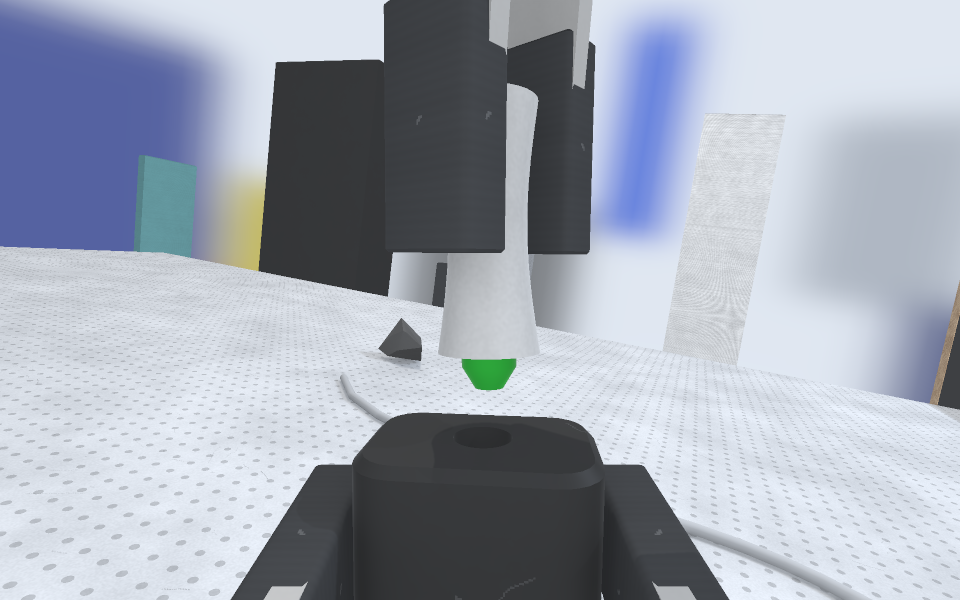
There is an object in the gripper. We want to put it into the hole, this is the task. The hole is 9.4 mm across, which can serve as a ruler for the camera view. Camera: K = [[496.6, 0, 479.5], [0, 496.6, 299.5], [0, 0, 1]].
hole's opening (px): (482, 436)
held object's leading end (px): (489, 387)
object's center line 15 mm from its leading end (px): (488, 297)
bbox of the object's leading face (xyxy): [474, 384, 503, 390]
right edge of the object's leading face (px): (503, 387)
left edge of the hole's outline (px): (453, 436)
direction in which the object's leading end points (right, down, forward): [0.01, 1.00, 0.03]
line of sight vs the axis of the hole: 70 degrees
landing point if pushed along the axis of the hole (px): (488, 426)
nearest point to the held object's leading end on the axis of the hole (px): (483, 395)
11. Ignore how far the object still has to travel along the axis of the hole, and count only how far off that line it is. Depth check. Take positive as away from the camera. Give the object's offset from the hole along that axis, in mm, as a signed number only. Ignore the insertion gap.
+5.0
